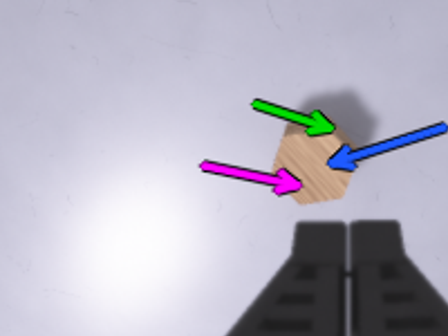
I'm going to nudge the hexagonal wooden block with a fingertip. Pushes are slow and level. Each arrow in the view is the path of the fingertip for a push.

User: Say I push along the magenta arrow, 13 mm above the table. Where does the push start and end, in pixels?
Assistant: From (204, 165) to (297, 185)

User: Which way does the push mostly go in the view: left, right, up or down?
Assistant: right

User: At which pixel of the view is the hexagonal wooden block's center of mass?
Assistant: (314, 160)

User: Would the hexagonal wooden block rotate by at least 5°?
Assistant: Yes
